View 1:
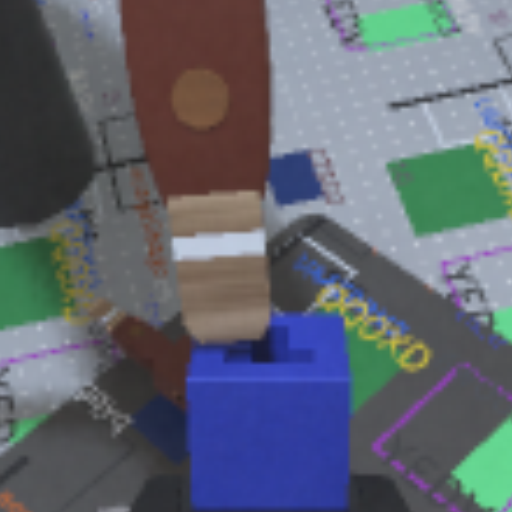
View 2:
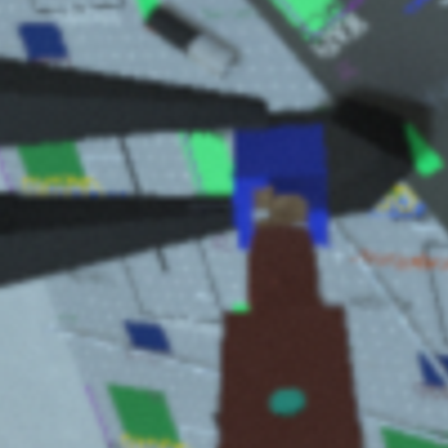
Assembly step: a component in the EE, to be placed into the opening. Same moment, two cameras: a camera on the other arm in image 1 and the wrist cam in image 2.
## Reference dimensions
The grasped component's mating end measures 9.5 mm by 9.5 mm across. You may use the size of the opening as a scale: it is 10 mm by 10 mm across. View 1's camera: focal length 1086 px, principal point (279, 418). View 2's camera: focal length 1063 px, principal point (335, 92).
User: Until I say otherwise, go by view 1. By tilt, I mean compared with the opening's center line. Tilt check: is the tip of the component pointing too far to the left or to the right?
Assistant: right
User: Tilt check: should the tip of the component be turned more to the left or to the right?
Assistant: left
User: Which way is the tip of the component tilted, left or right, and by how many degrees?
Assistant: Right, 5 degrees
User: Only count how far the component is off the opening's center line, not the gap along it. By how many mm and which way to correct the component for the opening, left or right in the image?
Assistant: 4.2 mm right
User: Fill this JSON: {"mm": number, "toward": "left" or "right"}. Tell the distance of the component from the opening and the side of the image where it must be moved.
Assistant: {"mm": 4.2, "toward": "right"}
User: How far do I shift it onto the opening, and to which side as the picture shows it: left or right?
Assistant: 4.2 mm to the right
